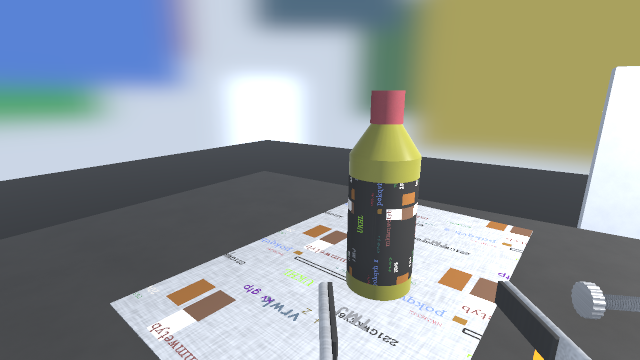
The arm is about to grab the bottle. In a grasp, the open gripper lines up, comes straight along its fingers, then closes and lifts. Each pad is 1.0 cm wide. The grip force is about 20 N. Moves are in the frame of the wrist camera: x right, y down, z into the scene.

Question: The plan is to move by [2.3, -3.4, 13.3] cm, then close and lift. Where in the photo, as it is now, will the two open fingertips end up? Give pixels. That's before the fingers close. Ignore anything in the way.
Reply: [354, 194] and [435, 193]

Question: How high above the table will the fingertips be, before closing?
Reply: 9.9 cm

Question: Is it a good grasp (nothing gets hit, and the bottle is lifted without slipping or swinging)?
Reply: No
